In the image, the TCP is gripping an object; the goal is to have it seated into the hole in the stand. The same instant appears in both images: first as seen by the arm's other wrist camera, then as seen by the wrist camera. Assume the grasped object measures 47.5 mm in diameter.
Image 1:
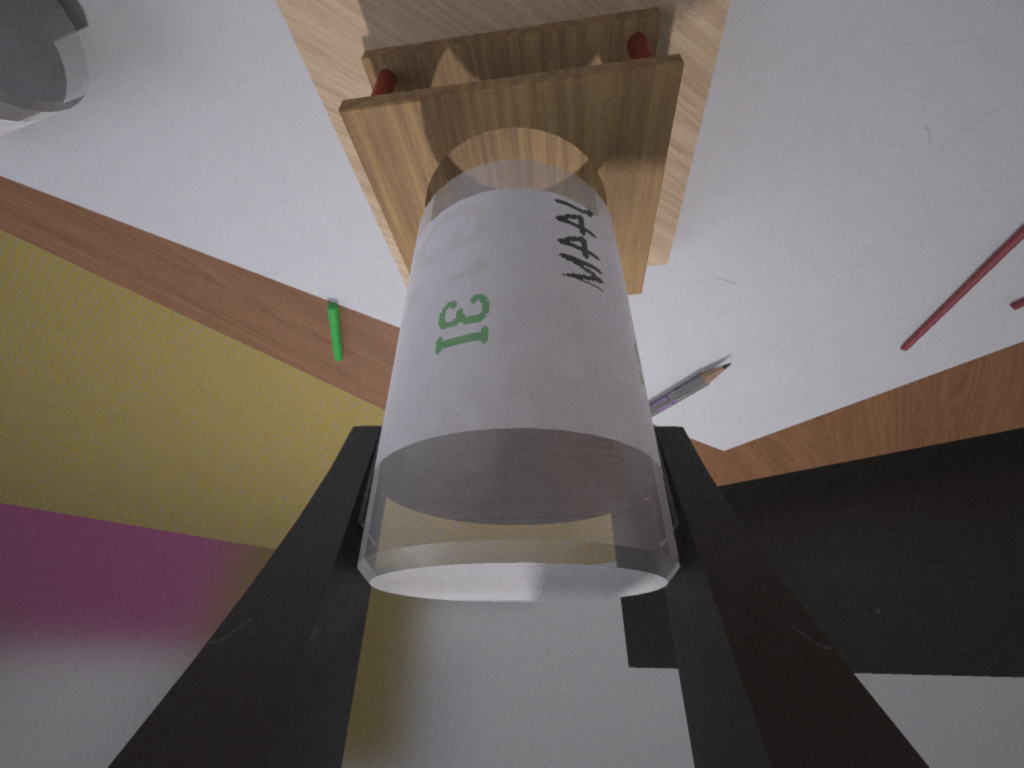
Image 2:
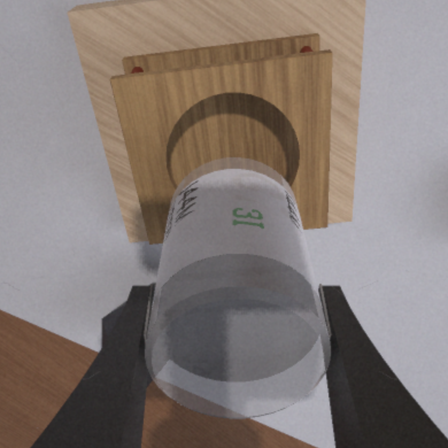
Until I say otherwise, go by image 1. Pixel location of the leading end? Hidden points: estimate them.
(516, 249)

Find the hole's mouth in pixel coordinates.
(515, 221)

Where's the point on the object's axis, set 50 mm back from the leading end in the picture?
(517, 432)

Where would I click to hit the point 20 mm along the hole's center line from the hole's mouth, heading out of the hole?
(515, 267)

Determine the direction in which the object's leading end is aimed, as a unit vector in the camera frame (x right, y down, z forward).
[0.00, -0.85, 0.53]

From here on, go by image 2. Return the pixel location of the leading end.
(233, 215)

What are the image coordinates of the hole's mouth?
(232, 161)

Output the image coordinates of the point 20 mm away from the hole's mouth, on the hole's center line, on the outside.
(233, 183)

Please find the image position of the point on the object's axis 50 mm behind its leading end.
(235, 300)

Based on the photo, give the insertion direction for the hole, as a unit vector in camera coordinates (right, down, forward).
[0.00, -0.62, 0.78]

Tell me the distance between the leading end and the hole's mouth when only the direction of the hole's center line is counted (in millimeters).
24.9 mm

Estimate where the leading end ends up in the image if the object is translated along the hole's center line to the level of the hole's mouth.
(232, 185)

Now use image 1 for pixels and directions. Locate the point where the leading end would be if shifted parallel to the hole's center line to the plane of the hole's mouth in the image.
(516, 188)

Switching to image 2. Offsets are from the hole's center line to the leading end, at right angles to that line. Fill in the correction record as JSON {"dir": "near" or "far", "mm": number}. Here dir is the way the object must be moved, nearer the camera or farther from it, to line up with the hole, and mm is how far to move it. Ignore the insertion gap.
{"dir": "near", "mm": 10.5}

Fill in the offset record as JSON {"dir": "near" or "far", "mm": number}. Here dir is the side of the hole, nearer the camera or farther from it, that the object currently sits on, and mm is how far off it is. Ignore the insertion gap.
{"dir": "far", "mm": 10.5}

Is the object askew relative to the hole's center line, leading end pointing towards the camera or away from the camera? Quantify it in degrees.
0°

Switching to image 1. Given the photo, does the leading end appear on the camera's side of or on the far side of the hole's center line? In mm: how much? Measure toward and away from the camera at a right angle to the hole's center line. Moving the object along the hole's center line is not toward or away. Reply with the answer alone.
Camera's side, 10.5 mm

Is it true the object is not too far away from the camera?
Yes
